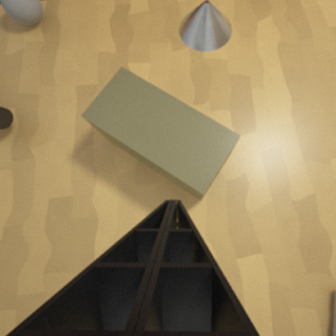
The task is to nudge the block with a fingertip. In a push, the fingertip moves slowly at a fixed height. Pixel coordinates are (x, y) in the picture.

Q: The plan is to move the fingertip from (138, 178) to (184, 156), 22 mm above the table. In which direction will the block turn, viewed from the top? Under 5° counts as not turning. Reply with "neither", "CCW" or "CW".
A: CCW
